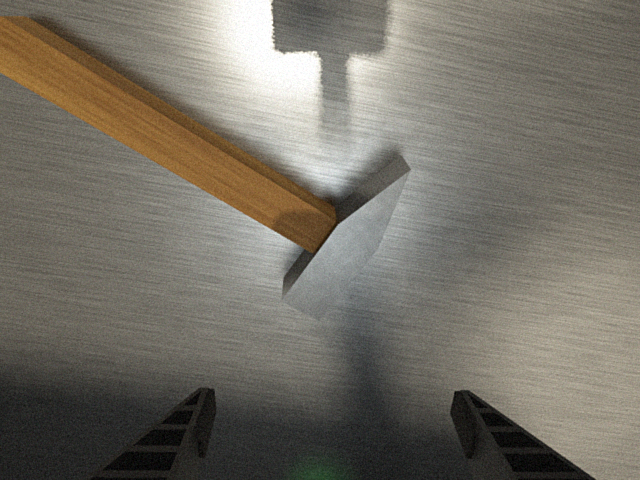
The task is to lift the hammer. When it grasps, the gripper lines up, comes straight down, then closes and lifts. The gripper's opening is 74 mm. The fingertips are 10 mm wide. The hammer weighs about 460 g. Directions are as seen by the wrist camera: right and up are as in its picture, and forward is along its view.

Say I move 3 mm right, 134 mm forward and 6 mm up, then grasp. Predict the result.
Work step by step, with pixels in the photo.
Open fingertips: (271, 311) and (392, 313)
Their height above the table: 12 mm
Way in: clear.
The fingers overlap it by 13 mm from their tips.
They meet a corner or a slope.
That's too steep for friction to hold.
Answer: It slips out as the fingers close.
